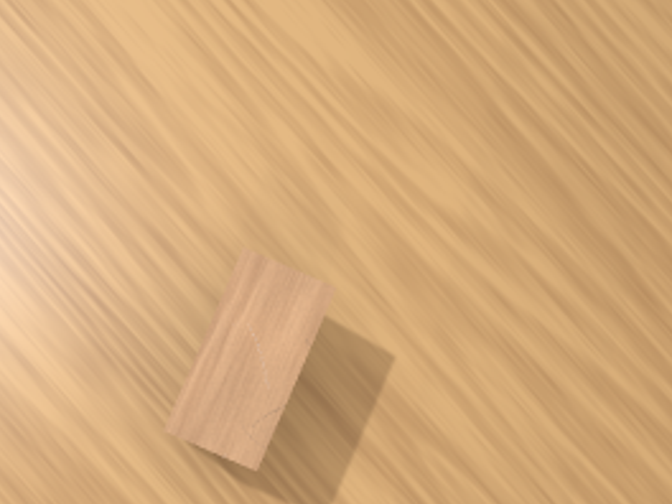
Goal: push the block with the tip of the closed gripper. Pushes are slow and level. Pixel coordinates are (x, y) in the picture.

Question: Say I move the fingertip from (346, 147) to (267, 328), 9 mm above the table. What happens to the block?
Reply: It slides along with almost no turn.
